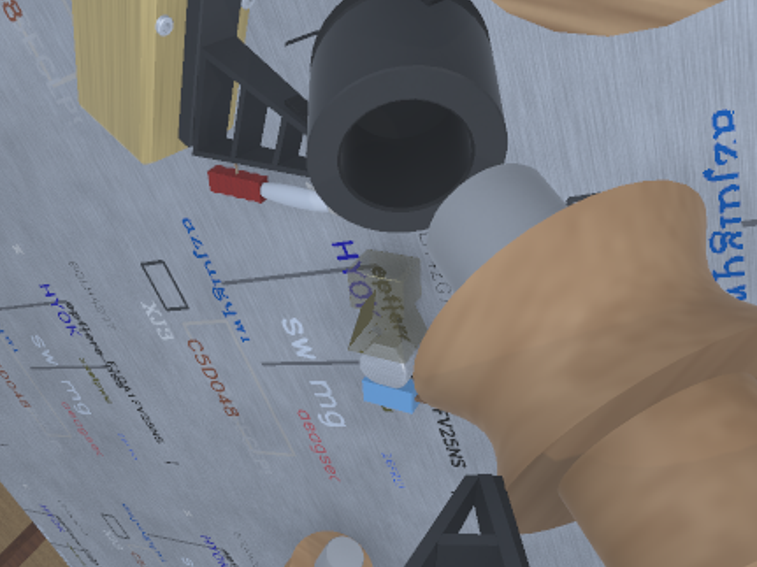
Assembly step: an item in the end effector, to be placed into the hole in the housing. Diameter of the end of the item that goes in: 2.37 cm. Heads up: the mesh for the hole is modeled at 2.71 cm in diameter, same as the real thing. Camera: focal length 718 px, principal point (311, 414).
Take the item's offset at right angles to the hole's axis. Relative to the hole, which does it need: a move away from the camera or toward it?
away

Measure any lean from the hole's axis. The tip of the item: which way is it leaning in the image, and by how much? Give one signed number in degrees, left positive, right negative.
23°

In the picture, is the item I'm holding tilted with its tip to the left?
Yes

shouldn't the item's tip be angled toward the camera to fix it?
no

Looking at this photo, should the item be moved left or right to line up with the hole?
It should be moved left.

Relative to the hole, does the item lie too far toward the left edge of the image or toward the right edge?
It lies too far toward the right edge.
